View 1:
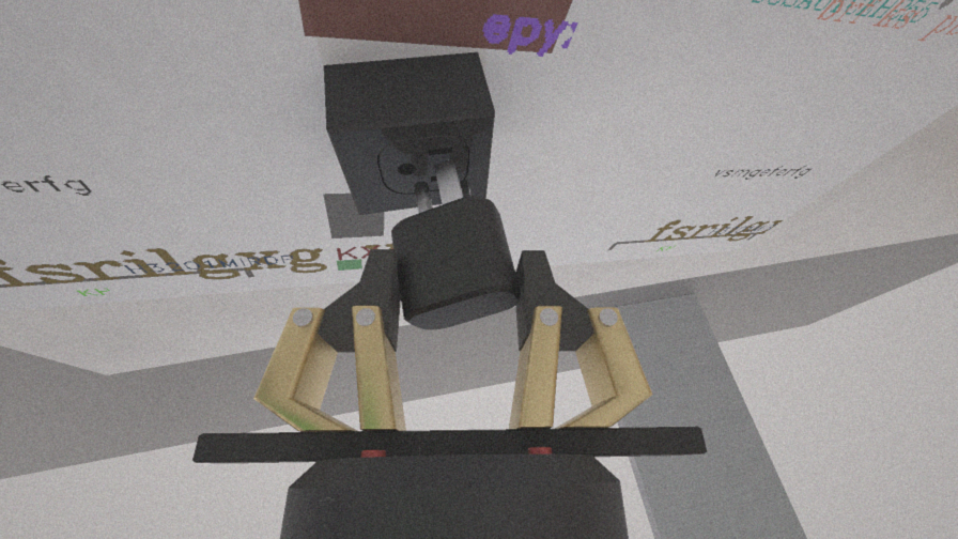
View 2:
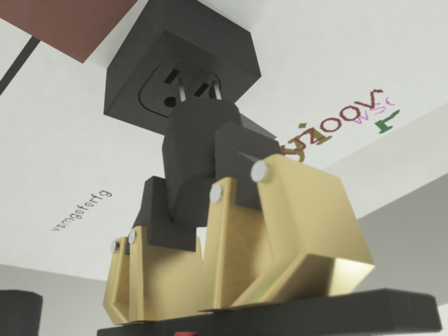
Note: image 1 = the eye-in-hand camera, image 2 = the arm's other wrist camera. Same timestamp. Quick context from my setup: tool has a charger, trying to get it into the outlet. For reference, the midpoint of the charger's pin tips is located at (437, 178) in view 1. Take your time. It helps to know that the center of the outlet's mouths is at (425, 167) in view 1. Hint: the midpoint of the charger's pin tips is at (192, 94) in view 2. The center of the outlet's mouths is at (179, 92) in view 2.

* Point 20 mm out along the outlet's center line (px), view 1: (434, 219)
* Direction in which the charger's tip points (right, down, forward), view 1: [-0.21, -0.91, 0.37]
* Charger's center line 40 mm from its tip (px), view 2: (209, 187)
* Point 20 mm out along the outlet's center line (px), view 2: (182, 134)
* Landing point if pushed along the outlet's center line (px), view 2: (191, 90)
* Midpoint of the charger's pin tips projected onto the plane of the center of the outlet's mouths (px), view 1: (436, 172)
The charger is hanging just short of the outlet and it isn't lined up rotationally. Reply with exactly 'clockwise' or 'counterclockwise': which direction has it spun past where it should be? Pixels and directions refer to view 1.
counterclockwise
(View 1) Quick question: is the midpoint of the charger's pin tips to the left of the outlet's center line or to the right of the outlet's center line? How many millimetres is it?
Right, 3 mm
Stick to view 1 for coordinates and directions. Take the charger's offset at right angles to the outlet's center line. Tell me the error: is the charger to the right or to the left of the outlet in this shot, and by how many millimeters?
To the right, 3 millimeters
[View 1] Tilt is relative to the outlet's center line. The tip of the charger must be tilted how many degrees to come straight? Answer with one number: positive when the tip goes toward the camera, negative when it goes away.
-3°
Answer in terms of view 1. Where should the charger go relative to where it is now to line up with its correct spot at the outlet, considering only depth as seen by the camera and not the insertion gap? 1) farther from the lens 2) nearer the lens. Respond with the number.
2
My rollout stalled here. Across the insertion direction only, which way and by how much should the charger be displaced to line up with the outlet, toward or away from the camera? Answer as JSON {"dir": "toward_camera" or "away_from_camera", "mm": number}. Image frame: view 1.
{"dir": "toward_camera", "mm": 3}
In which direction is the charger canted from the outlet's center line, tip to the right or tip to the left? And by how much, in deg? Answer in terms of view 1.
Left, 1°
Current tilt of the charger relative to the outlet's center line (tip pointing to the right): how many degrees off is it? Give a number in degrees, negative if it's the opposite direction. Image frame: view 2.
-3
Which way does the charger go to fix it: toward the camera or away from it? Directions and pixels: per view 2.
Away from the camera, 1 mm.
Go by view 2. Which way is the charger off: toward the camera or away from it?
Toward the camera, 1 mm.
